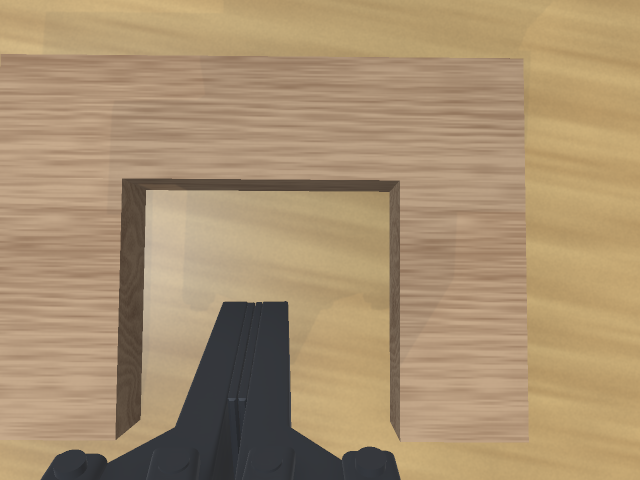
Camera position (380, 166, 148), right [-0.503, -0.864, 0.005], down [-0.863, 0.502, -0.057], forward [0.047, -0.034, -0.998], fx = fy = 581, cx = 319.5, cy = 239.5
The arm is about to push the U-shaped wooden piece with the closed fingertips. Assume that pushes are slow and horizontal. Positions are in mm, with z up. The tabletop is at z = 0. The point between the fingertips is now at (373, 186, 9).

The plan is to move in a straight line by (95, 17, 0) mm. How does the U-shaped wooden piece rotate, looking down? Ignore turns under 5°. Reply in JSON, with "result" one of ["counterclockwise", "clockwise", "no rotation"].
{"result": "clockwise"}

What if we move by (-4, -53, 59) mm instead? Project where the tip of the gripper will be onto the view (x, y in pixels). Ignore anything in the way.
(559, 224)

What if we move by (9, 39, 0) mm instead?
(96, 395)
